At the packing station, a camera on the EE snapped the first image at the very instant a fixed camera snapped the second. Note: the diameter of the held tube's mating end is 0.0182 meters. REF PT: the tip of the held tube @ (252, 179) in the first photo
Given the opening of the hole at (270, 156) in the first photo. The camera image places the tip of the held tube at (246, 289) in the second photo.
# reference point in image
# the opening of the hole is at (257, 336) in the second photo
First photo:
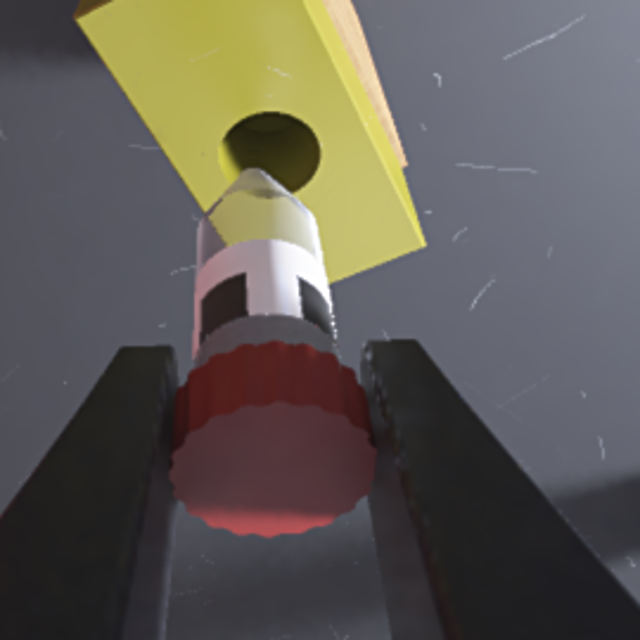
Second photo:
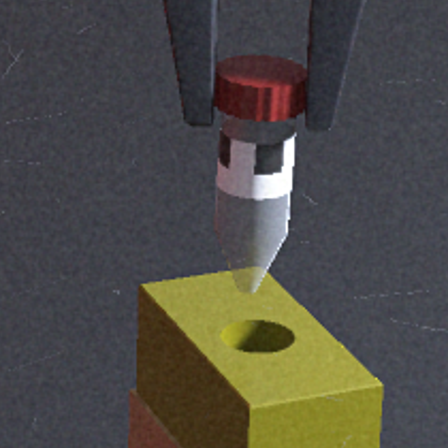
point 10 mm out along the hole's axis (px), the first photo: (271, 186)
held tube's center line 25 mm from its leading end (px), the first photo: (259, 274)
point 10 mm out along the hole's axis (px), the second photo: (259, 300)
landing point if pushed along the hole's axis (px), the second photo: (245, 331)
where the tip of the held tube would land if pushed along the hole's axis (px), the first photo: (251, 144)
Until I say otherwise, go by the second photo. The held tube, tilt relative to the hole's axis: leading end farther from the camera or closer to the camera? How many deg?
0.1 deg farther
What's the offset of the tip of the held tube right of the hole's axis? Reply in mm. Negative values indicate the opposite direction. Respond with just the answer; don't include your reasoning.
-3
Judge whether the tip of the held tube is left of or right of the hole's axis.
left
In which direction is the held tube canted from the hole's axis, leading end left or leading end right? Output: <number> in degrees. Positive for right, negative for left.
-1.4
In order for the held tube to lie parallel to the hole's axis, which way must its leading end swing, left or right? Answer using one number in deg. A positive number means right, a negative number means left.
1.4
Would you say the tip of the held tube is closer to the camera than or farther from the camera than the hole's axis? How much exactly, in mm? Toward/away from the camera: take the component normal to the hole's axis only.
3 mm farther
